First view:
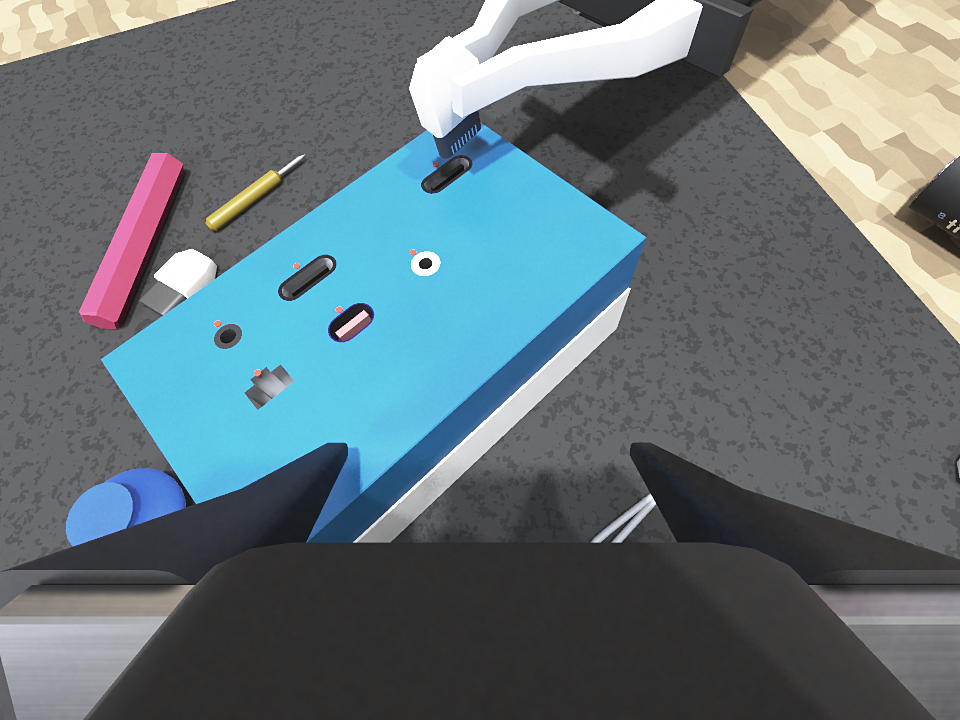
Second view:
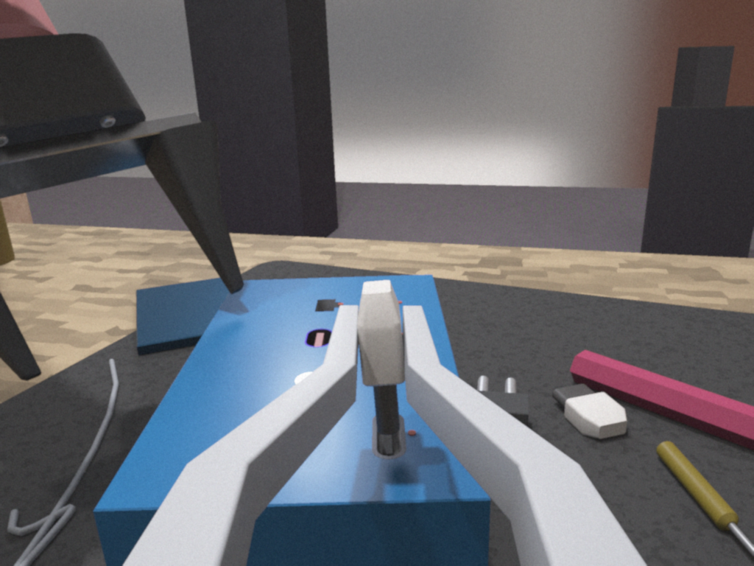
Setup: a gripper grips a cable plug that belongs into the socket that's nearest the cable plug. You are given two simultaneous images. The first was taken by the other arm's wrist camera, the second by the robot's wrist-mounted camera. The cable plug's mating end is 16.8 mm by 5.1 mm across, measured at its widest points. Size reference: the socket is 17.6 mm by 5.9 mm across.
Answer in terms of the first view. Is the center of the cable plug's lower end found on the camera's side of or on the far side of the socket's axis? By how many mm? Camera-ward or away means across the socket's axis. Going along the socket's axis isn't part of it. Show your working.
The first view: leading end at [460, 140], socket at [446, 174]
The second view: leading end at [388, 419], socket at [388, 434]
Let g be the gap along the axis, d the offset away from the first view's camera, and s the offset to the right in the first view
s ≈ 5.8 mm
In the first view it looks 9.3 mm out along the axis: 0.72 g + 0.7 d - 0.02 s = 9.3
In the second view it looks 3.4 mm out along the axis: 0.83 g - 0.33 d - 0.46 s = 3.4
Solving: g = 9.0 mm, d = 4.2 mm
Answer: 4.2 mm to the far side

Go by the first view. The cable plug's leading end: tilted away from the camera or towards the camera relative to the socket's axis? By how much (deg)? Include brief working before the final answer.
If it were straight, the cable plug would be seen about 49° from end-on
It's seen about 42° from end-on
Its top leans 49 - 42 = 7° towards the camera, so its leading end points away from the camera
Answer: 7° away

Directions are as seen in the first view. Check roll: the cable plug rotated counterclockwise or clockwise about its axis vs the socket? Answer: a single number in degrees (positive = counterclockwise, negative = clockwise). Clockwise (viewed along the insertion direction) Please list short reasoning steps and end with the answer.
Across its leading end, its midline runs from [441, 157] to [478, 123]
Matched to the socket, that would run from [441, 157] to [478, 123]
So it's rolled about 0°
Answer: 0

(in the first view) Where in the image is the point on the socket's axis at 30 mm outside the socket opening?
[433, 92]

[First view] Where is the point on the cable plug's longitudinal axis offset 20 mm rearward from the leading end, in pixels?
[447, 89]

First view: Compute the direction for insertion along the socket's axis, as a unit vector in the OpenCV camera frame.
[0.07, 0.43, 0.90]

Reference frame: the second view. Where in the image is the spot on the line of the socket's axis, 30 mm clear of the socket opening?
[385, 322]

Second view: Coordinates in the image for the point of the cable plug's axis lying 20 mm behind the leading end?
[380, 335]

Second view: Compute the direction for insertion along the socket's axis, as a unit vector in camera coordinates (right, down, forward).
[0.03, 0.94, 0.35]

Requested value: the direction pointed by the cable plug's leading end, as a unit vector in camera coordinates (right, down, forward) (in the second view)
[0.09, 0.97, 0.21]

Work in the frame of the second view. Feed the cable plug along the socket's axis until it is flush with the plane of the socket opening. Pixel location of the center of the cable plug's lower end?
[389, 452]

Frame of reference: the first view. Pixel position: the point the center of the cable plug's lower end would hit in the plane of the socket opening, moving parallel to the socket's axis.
[462, 162]

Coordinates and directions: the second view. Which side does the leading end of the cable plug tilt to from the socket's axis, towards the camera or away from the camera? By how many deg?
8° towards

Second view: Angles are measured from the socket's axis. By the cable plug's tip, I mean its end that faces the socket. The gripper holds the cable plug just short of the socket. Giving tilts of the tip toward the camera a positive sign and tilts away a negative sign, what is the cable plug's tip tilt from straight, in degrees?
+8°
